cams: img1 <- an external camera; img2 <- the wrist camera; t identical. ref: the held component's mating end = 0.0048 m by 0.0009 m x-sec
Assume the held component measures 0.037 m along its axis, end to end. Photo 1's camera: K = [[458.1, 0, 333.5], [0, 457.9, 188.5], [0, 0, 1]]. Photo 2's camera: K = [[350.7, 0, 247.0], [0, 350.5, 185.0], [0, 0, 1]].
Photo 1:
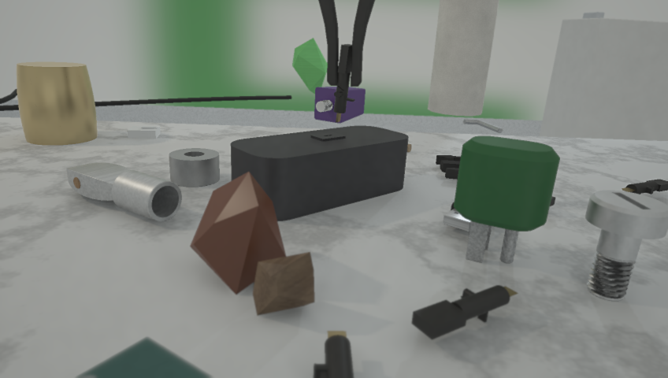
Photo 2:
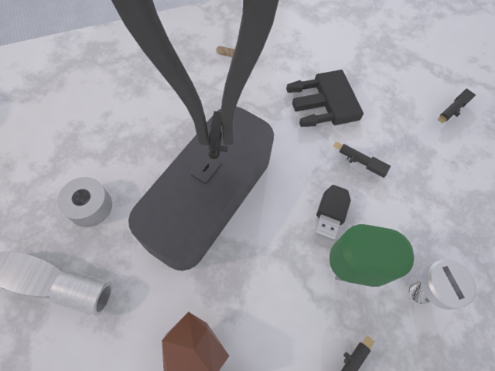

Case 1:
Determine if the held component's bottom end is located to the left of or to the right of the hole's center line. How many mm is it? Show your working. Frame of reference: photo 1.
Leading end at [338, 121], hole at [328, 135]
Gap along the axis ≈ 7.1 mm
Pushed straight in, it lands at [337, 135]
Its miss has a component of 9.2 px to the right
Scale that way ≈ 1.97 px/mm
Offset = 9.2 / 1.97 = 4.7 mm
=> Right, 4.7 mm

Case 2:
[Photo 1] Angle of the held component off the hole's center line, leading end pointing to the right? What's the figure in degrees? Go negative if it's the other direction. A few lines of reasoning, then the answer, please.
Leading end at [338, 121]
30 mm back along its center line: [346, 61]
If it were straight, that would be at [341, 60]
The difference has a component of 4.3 px to the right
At about 2.08 px/mm, that's 4.3 / 2.08 = 2.1 mm
Its upper end leans asin(2.1 / 30) = 4° that way, so its leading end points to the left
=> -4

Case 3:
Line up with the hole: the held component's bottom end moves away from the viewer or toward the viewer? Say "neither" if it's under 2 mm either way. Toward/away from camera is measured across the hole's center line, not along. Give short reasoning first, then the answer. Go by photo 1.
Photo 1: leading end at [338, 121], hole at [328, 135]
Photo 2: leading end at [213, 158], hole at [206, 168]
Let g be the gap along the axis, d the offset away from photo 1's camera, and s the offset to the right in photo 1
s ≈ 4.7 mm
In photo 1 it looks 7.2 mm out along the axis: 0.98 g + 0.21 d = 7.2
In photo 2 it looks 4.8 mm out along the axis: 0.48 g + 0.88 d + 0.09 s = 4.8
Solving: g = 7.1 mm, d = 1.1 mm
=> neither

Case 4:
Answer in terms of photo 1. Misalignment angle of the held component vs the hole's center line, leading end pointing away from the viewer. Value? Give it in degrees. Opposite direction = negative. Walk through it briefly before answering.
If it were straight, the held component would be seen about 80° from end-on
It's seen about 75° from end-on
Its upper end leans 80 - 75 = 5° toward the viewer, so its leading end points away from the viewer
=> 5
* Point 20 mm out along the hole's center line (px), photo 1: [330, 95]
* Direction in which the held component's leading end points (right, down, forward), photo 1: [-0.12, 0.91, 0.40]
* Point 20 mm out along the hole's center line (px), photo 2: [203, 148]
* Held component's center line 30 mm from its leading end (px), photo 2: [216, 128]
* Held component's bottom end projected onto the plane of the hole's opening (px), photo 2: [214, 164]

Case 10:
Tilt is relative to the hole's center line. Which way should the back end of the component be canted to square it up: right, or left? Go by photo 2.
It should be canted left.

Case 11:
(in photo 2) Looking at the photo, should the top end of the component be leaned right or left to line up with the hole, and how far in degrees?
Left, 5°
